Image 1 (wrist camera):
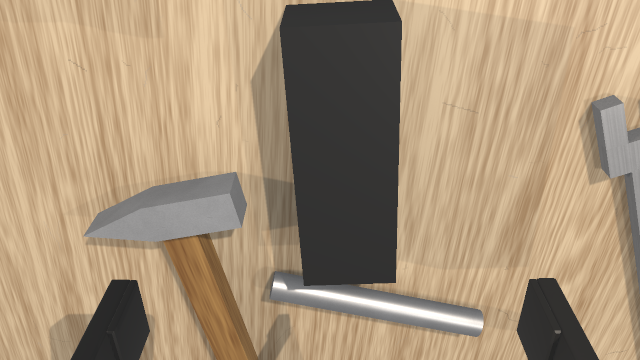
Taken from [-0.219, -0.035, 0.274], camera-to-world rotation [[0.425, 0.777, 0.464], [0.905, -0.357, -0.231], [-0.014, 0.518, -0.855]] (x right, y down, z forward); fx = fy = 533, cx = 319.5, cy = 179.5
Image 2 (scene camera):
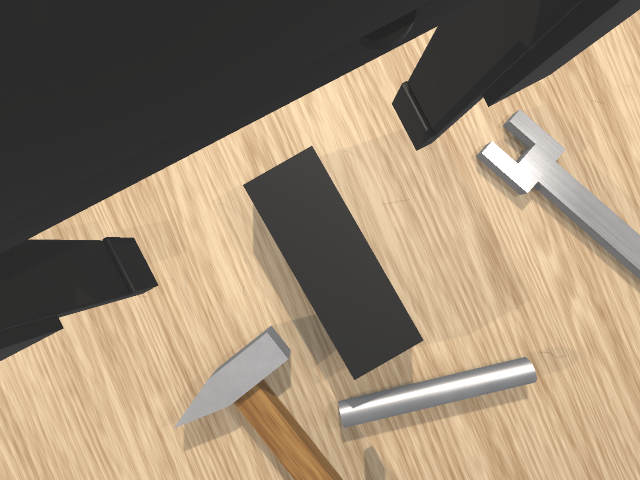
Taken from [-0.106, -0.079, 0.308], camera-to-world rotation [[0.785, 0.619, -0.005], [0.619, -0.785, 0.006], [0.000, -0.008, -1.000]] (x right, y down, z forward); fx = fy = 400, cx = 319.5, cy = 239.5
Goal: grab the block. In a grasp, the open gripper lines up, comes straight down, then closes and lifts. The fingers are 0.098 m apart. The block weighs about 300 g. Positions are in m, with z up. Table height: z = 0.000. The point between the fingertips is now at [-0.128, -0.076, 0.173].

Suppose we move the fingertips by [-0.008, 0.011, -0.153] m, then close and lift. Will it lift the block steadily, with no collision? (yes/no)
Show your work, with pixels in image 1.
Open fingertips: [244, 66] and [443, 64]
Their height above the table: 0.020 m
Way in: clear.
The fingers overlap it by 0.022 m from their tips.
Width at the pads: 0.053 m
Once gripped, the pads press on it head-on.
Weight: about 300 g
Center of mass: [344, 153], 0.049 m horizontally from the middle of where it's gripped
The pads can hold that.
Answer: yes
